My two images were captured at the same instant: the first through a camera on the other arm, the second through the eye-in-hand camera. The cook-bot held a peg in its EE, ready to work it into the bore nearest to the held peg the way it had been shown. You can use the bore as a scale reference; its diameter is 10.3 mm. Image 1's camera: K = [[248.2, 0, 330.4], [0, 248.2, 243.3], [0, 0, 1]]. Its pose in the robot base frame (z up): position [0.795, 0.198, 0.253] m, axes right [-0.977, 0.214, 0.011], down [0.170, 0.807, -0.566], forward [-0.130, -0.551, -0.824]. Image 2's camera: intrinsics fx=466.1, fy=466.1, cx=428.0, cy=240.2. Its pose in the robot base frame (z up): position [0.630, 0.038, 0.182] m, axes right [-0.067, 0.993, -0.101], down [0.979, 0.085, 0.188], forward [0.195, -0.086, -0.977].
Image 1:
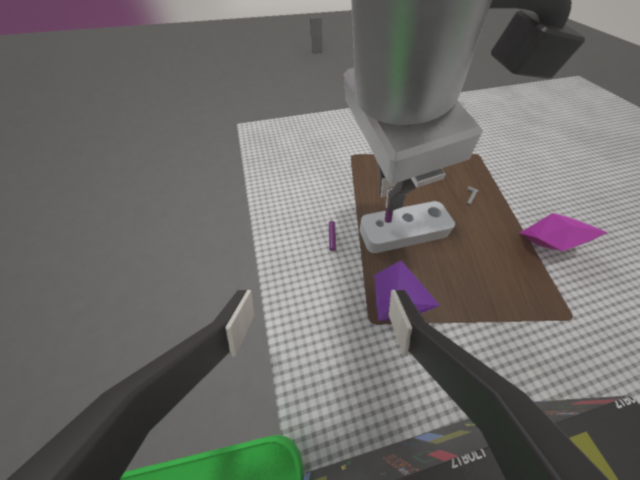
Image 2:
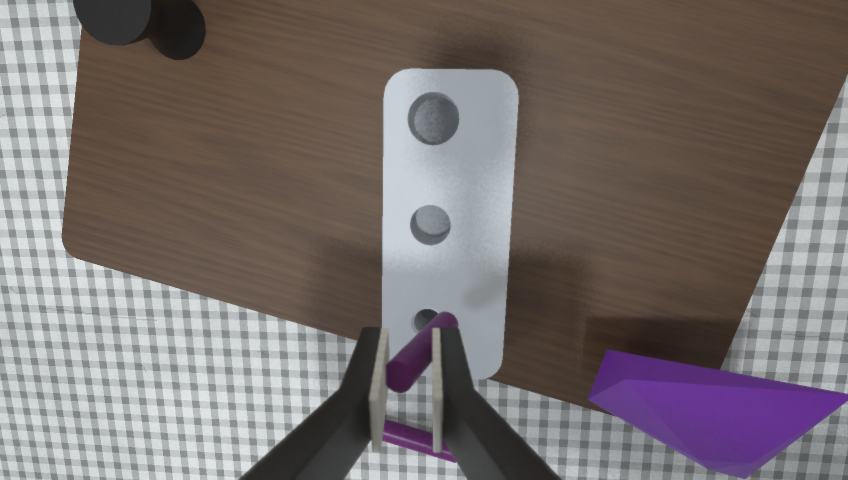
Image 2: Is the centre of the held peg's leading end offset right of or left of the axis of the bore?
Right
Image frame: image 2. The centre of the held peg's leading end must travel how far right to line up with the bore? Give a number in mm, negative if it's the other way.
-6.4
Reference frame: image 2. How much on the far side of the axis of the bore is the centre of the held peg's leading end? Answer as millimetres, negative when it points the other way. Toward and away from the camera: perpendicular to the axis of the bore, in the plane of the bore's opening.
-5.9
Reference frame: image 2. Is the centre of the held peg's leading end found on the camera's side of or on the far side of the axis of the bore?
Camera's side
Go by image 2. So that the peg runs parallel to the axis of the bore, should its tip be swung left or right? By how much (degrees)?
Left, 14°
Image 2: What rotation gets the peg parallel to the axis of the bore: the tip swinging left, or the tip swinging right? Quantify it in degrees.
Left, 14°
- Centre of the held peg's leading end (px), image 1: (388, 220)
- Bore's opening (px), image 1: (380, 223)
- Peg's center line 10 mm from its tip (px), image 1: (389, 213)
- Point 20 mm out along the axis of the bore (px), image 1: (383, 212)
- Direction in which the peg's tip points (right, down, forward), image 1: [0.05, 0.74, 0.67]
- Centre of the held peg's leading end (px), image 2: (446, 323)
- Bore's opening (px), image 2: (427, 323)
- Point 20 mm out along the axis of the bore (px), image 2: (421, 345)
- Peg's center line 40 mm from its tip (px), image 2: (399, 374)
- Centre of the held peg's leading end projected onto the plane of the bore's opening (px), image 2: (448, 312)
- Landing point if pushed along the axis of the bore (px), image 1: (386, 227)
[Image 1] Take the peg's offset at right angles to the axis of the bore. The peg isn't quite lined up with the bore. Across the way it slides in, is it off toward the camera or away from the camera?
toward
